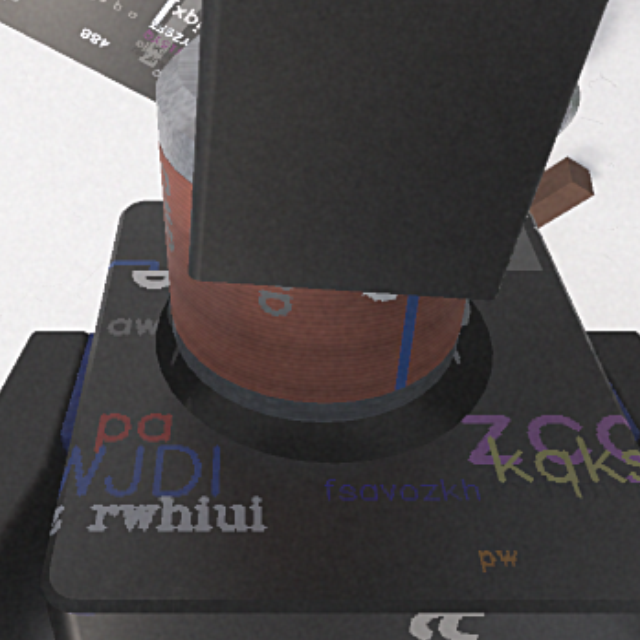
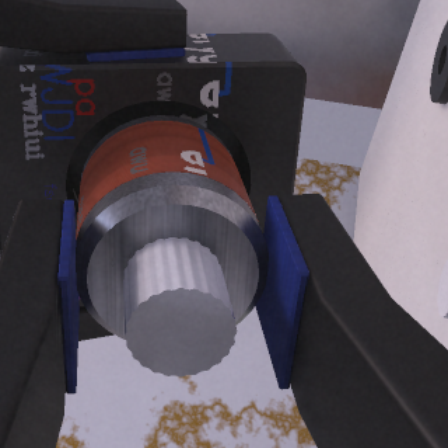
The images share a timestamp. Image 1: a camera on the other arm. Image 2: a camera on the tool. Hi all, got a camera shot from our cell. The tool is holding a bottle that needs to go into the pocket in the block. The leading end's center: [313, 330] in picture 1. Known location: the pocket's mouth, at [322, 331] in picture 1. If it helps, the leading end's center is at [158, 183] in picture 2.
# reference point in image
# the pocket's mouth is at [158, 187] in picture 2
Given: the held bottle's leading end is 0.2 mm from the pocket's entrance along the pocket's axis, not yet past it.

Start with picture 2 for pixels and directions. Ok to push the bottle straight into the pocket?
Yes. It's lined up and straight, so slide it straight in.
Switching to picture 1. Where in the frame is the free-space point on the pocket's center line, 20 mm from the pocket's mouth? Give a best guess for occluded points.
[333, 170]
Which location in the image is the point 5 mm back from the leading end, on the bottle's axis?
[315, 294]
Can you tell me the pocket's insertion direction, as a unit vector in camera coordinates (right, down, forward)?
[0.00, 0.80, 0.60]
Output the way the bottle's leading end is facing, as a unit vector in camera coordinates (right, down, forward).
[0.00, 0.80, 0.60]
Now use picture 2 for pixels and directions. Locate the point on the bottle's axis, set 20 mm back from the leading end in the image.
[166, 241]
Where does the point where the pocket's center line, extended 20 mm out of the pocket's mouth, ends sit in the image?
[166, 245]
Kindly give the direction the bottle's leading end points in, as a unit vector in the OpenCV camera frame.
[0.00, -0.42, 0.91]
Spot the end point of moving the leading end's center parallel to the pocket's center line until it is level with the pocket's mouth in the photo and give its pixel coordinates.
[158, 183]
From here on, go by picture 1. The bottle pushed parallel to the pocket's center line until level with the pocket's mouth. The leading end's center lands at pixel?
[313, 331]
